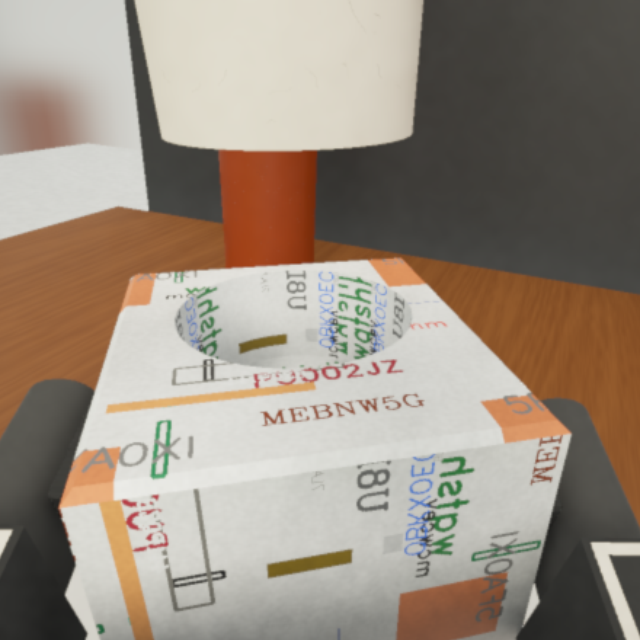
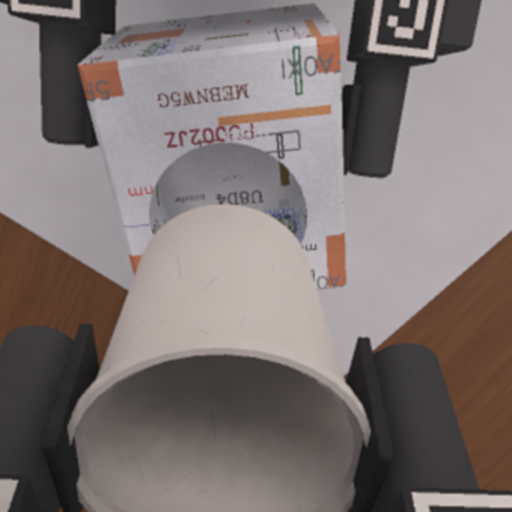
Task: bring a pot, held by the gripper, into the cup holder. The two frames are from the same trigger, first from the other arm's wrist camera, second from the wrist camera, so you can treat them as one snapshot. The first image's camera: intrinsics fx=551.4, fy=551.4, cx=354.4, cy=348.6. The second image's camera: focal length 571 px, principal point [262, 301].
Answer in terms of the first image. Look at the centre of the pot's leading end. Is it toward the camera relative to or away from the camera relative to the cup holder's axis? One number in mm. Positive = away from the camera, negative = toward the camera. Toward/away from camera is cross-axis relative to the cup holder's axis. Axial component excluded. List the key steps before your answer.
The first image: leading end at [289, 131], cup holder at [295, 310]
The second image: leading end at [225, 283], cup holder at [228, 220]
Let g be the gap along the axis, d the offset away from the first image's camera, and s the offset to the right in the first image
s ≈ -0.1 mm
In the first image it looks 26.2 mm out along the axis: 0.91 g + 0.41 d = 26.2
In the second image it looks 13.2 mm out along the axis: 0.43 g + 0.9 d + 0.06 s = 13.2
Solving: g = 28.3 mm, d = 1.2 mm
Final answer: 1.2

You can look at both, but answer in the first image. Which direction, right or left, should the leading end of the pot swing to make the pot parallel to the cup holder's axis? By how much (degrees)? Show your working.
Leading end at [289, 131]
10 mm back along its center line: [285, 54]
If it were straight, that would be at [286, 54]
The difference has a component of 1.5 px left
At about 7.27 px/mm, that's 1.5 / 7.27 = 0.2 mm
Its back end leans asin(0.2 / 10) = 1° that way, so its leading end points right
Final answer: left, 1°

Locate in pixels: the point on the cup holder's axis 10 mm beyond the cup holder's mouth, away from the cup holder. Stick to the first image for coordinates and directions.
[293, 253]

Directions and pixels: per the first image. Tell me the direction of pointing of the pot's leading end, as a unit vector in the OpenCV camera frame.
[0.00, 0.88, 0.47]

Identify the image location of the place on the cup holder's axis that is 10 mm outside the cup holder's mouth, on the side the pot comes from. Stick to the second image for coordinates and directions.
[227, 238]

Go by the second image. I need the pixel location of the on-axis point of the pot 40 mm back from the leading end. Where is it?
[221, 422]

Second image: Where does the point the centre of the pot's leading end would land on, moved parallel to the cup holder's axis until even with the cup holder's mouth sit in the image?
[228, 223]

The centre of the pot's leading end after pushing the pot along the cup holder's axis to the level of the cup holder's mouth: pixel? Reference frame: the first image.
[295, 308]

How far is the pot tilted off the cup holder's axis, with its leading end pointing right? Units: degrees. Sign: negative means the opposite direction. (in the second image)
-1
